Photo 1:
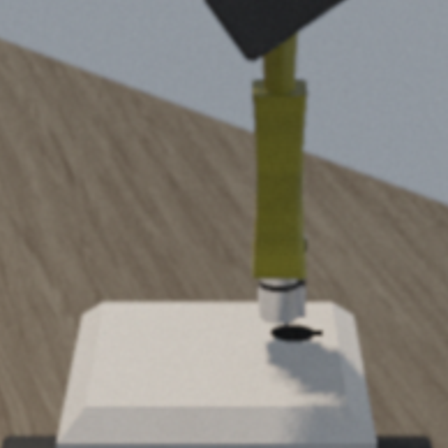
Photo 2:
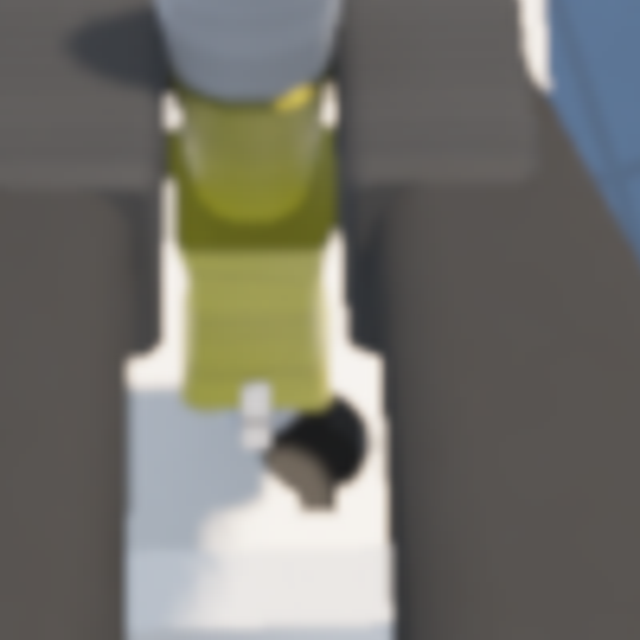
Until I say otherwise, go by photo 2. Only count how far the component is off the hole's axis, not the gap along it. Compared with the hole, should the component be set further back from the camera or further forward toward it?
Further forward
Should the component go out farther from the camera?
No
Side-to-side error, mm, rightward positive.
-2 mm
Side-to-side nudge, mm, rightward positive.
2 mm
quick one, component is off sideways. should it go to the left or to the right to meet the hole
to the right
